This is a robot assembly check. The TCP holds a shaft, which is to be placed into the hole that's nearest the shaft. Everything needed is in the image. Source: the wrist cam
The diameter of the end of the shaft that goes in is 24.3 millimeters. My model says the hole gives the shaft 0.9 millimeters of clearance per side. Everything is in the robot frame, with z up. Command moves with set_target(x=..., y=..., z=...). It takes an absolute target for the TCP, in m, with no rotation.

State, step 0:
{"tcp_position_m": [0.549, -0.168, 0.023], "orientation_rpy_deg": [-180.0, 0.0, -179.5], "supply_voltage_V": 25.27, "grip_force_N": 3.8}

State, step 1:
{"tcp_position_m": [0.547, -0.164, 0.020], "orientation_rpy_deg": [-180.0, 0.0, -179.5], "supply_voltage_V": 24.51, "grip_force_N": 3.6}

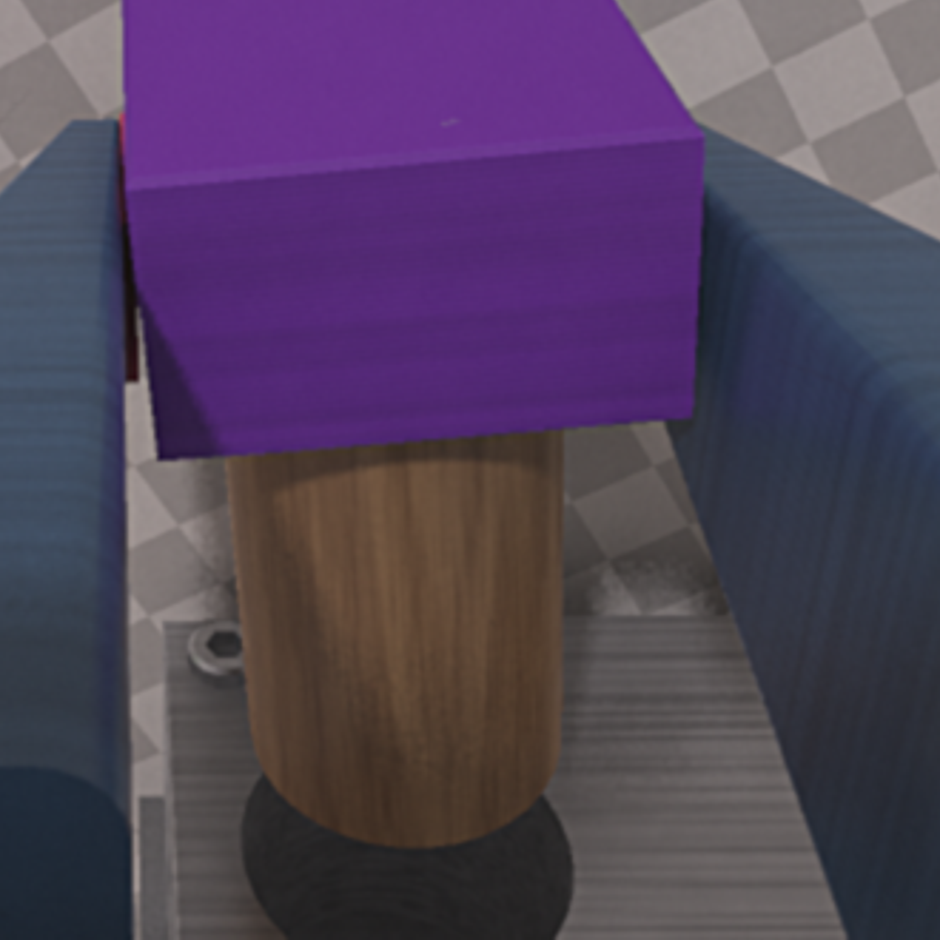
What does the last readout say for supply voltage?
24.51 V

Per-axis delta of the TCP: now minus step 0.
[-0.002, 0.004, -0.003]
